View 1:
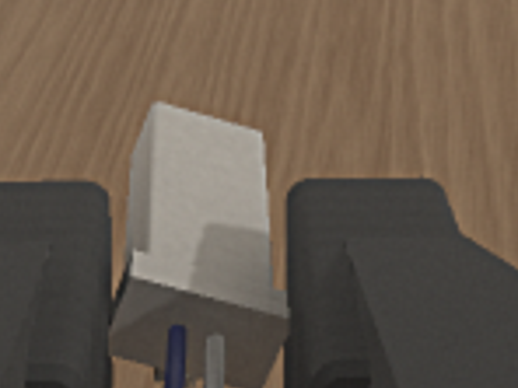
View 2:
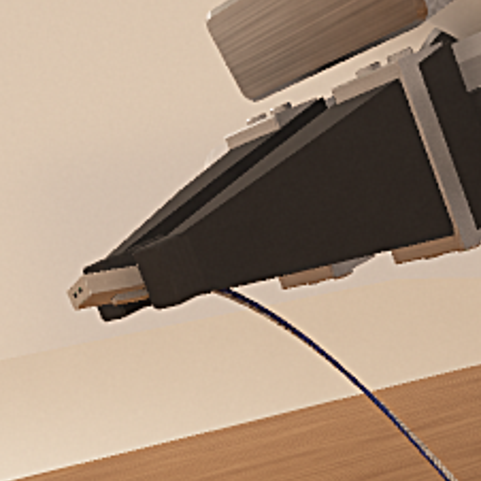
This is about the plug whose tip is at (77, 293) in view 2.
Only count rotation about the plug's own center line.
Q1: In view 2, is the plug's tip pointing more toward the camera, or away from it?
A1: toward

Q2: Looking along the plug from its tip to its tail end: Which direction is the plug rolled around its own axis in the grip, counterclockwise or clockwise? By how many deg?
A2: counterclockwise, 19°

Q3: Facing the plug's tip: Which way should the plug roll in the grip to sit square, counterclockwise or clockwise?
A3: clockwise

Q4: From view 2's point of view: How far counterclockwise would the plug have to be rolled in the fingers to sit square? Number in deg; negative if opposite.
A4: -19
